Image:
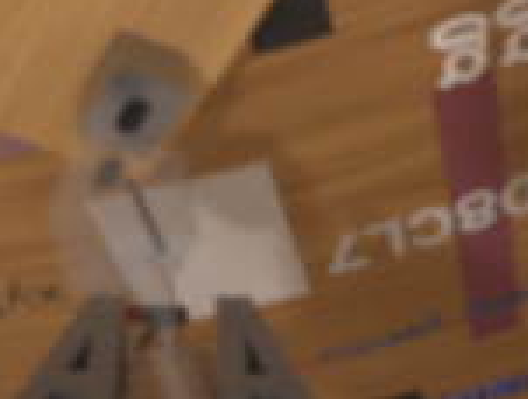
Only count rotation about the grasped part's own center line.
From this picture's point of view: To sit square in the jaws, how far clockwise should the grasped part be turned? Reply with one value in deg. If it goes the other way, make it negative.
-21
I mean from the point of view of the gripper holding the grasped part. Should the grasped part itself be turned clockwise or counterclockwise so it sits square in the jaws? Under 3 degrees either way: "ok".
Counterclockwise
